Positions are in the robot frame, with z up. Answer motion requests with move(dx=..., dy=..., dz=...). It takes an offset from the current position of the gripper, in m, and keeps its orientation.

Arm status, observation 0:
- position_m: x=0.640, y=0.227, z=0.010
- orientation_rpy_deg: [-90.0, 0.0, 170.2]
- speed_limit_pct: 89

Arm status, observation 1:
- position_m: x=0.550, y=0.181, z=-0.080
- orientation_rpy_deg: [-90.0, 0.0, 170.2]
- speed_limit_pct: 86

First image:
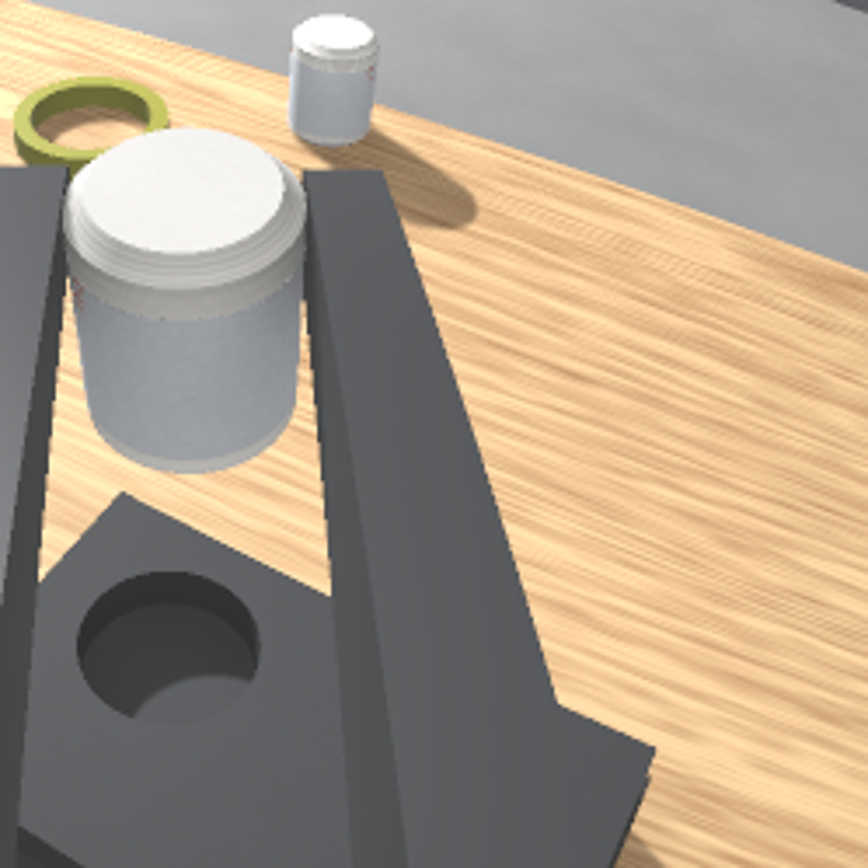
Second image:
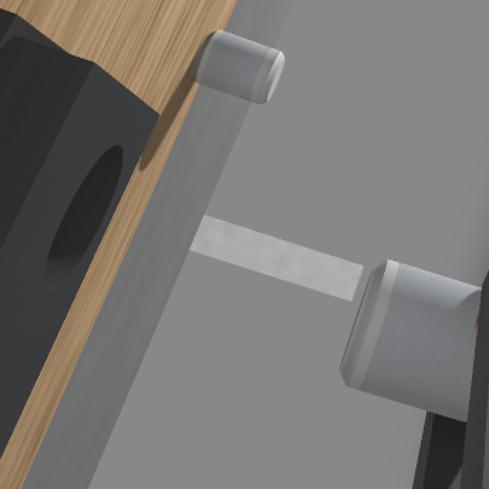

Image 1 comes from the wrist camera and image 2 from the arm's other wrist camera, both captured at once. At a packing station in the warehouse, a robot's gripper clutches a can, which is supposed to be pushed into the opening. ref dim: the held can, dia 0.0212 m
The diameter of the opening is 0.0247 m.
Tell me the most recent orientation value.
[-90.0, 0.0, 170.2]
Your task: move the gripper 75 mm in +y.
move(dx=0.000, dy=0.075, dz=0.000)
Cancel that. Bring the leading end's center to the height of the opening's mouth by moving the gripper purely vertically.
move(dx=0.000, dy=0.000, dz=-0.048)
